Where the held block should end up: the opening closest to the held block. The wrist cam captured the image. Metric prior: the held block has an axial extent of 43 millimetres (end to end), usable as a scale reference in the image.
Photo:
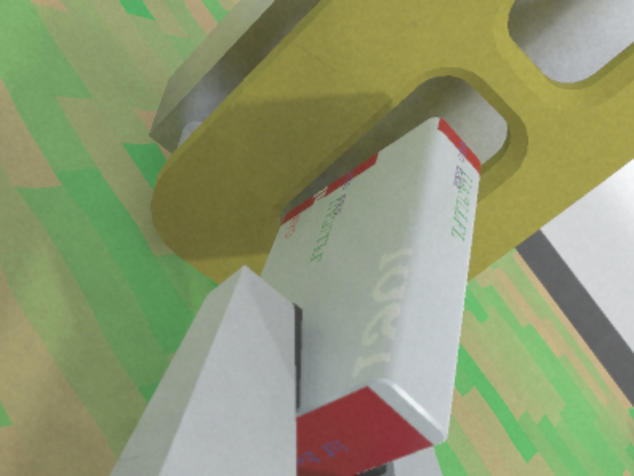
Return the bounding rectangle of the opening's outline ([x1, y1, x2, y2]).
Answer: [263, 66, 528, 294]
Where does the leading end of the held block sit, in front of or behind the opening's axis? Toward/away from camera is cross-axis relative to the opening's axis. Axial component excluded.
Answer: in front
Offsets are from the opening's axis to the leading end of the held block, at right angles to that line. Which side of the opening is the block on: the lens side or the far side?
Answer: the lens side
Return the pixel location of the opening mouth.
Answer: [391, 191]
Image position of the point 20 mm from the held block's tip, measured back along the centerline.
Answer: [349, 293]
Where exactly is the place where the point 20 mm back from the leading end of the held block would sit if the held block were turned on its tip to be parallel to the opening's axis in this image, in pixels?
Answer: [387, 284]
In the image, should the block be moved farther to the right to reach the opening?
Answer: Yes
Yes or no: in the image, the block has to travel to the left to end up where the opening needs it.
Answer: No
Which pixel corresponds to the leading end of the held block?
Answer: [377, 192]
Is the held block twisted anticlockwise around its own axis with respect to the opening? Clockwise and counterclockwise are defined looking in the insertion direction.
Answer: no
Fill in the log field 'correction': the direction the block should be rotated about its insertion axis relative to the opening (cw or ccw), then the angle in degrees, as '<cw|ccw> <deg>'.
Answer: ccw 3
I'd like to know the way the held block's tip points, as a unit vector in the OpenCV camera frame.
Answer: [0.21, -0.65, 0.73]
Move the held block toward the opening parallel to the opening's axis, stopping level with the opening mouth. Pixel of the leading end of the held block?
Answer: [375, 175]
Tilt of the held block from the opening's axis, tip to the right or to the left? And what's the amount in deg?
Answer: 13° right
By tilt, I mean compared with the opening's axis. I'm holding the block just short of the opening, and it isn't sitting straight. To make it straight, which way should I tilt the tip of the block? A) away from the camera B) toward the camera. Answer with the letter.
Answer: A
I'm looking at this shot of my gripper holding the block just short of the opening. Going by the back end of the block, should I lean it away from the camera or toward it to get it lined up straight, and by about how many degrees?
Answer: Toward the camera, 3°
